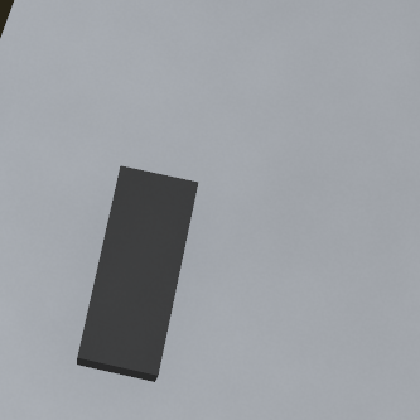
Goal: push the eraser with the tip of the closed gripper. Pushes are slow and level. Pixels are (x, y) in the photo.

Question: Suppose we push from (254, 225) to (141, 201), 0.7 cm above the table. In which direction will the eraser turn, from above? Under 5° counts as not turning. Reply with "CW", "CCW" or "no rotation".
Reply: CCW
